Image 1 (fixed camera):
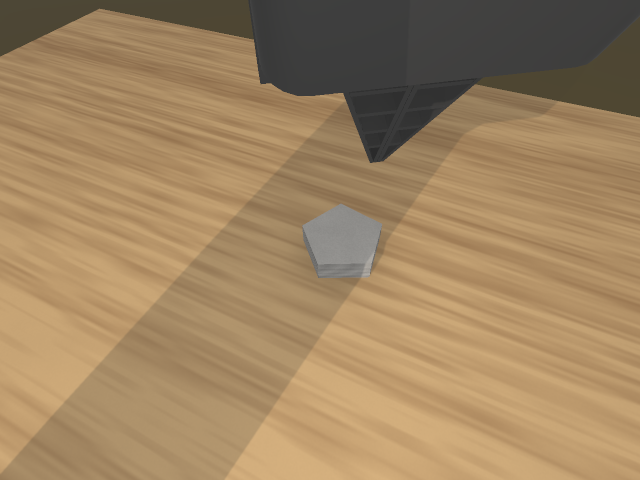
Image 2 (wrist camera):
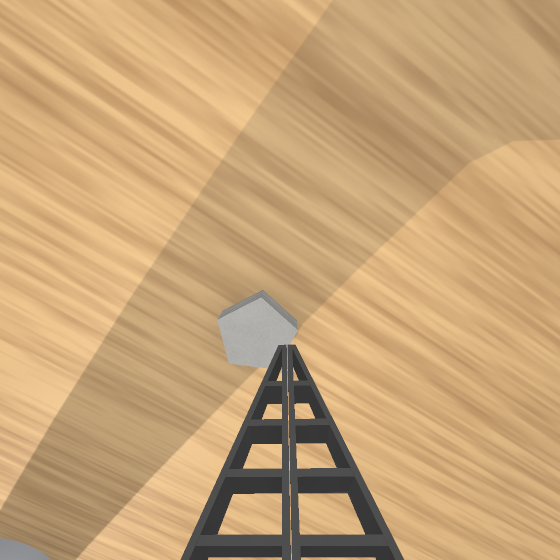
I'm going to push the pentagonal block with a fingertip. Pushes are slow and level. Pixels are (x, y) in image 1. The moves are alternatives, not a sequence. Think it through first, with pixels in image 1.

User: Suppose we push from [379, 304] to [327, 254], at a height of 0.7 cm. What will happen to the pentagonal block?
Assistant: Center of mass: [342, 242]
Looking along the push, its line passes 1.1 cm left of the center of mass.
Pushing on the left turns it clockwise.
Answer: It slides, and turns clockwise by about 25° (seen from above).

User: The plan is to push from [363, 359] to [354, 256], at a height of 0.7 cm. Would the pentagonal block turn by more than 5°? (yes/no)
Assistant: Center of mass: [342, 242]
Looking along the push, its line passes 0.6 cm right of the center of mass.
Pushing on the right turns it counterclockwise.
Answer: yes

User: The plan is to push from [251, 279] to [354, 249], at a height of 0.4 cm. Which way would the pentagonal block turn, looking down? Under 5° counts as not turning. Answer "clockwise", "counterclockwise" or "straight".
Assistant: Center of mass: [342, 242]
Looking along the push, its line passes 0.5 cm right of the center of mass.
Pushing on the right turns it counterclockwise.
Answer: counterclockwise

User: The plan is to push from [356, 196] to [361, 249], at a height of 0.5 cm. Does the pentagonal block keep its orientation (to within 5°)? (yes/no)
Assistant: Center of mass: [342, 242]
Looking along the push, its line passes 1.0 cm left of the center of mass.
Pushing on the left turns it clockwise.
Answer: no

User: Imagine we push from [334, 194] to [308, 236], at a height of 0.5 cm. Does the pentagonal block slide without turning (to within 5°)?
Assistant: Center of mass: [342, 242]
Looking along the push, its line passes 1.8 cm right of the center of mass.
Pushing on the right turns it counterclockwise.
Answer: No.

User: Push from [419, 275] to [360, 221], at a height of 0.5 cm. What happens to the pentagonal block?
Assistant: Center of mass: [342, 242]
Looking along the push, its line passes 1.8 cm right of the center of mass.
Pushing on the right turns it counterclockwise.
Answer: It slides, and turns counterclockwise by about 35° (seen from above).

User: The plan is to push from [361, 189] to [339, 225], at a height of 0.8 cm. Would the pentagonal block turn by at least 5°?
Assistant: Center of mass: [342, 242]
Looking along the push, its line passes 0.5 cm right of the center of mass.
Pushing on the right turns it counterclockwise.
Answer: Yes.
